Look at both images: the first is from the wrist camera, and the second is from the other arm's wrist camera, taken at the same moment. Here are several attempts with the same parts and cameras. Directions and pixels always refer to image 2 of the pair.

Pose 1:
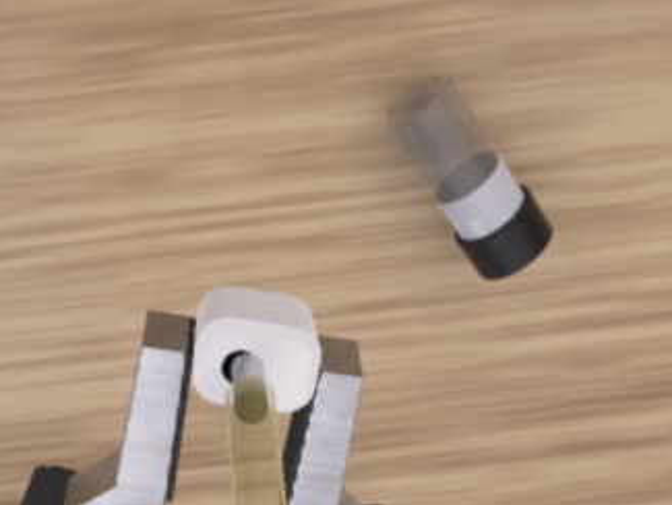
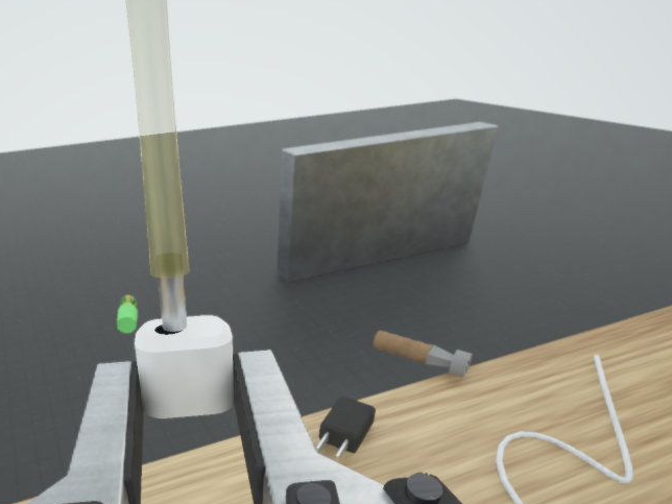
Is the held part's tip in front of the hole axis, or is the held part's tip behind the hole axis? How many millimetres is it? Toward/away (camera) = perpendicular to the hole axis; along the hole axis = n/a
Behind, 0.2 mm
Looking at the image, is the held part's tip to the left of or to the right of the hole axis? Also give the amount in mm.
Right, 1.1 mm

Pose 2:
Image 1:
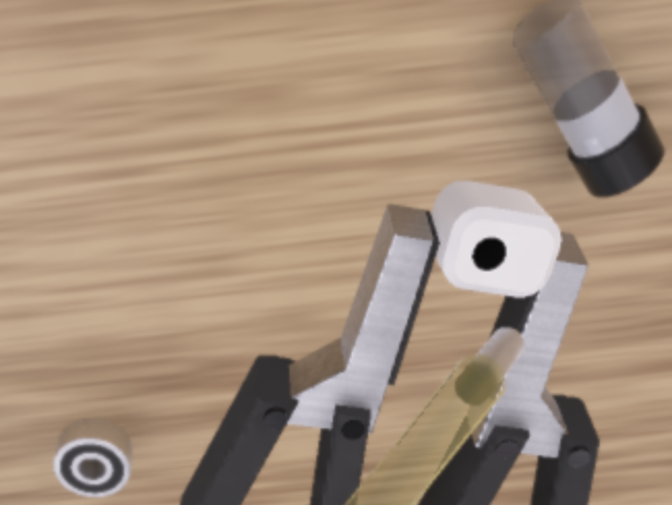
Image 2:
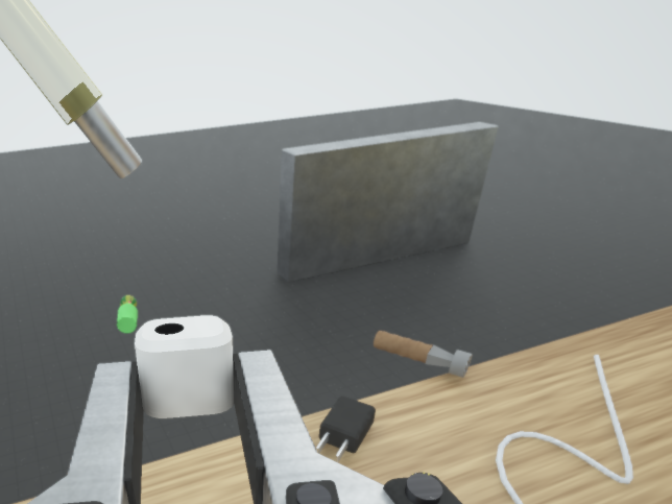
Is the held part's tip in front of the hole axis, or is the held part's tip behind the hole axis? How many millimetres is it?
In front, 2.4 mm
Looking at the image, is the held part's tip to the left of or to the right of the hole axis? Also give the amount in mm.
Left, 4.0 mm

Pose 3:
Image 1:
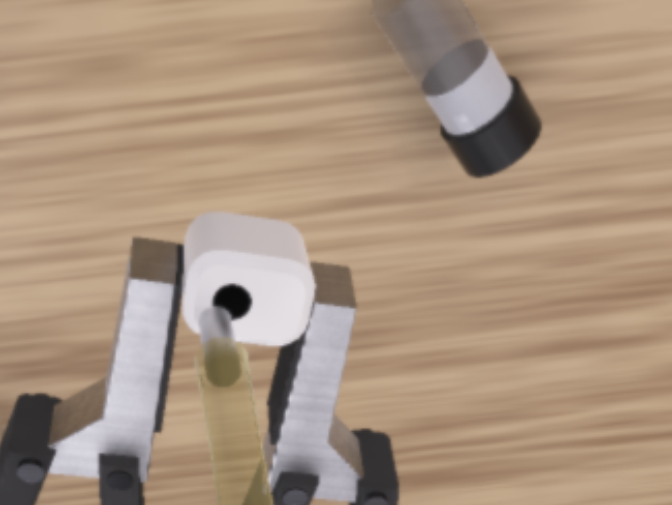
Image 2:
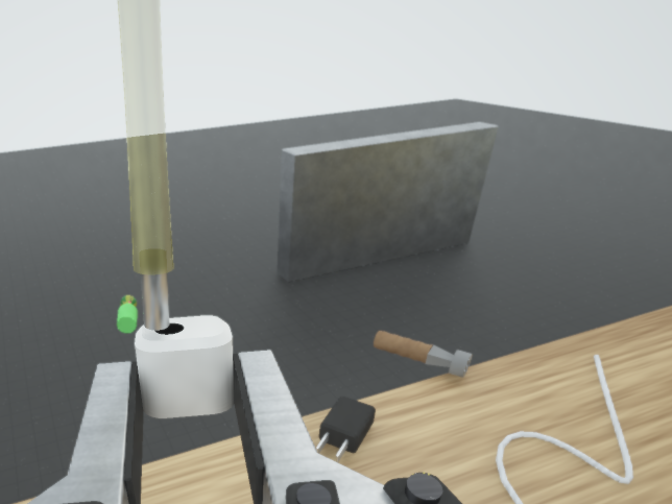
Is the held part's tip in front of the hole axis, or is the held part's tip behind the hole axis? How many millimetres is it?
In front, 2.3 mm
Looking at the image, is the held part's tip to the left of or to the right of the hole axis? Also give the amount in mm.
Left, 2.3 mm

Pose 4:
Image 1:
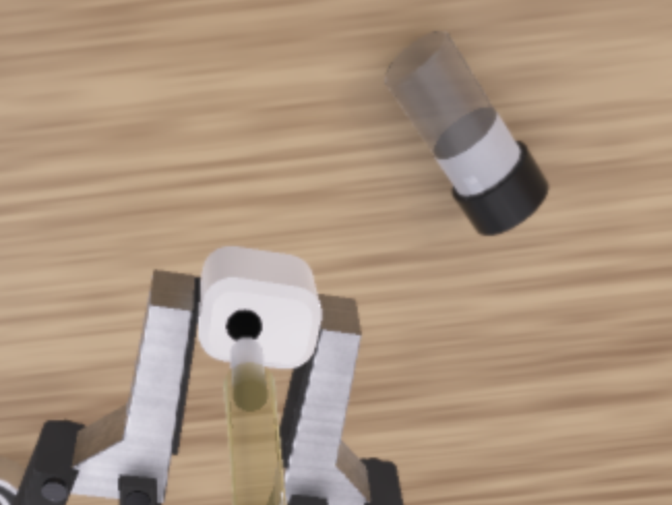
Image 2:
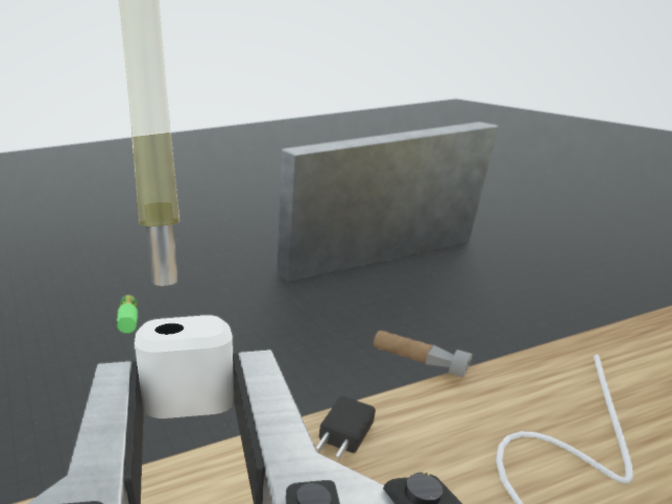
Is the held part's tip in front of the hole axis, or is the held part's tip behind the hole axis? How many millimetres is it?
0.0 mm
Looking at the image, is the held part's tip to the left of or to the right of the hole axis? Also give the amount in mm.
0.0 mm

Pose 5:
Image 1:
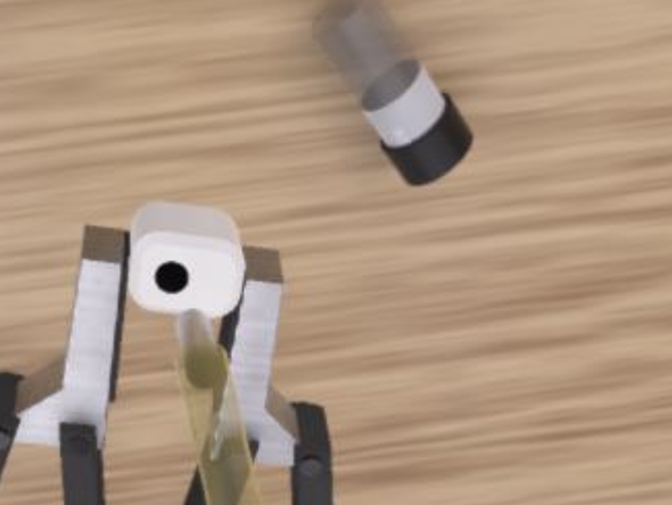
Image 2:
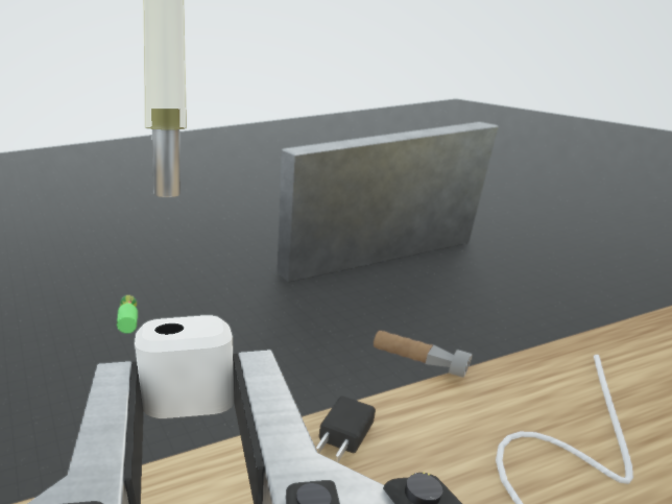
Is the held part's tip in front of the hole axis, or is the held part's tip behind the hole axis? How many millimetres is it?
Behind, 3.9 mm
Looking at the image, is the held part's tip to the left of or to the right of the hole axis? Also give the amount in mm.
Right, 1.8 mm
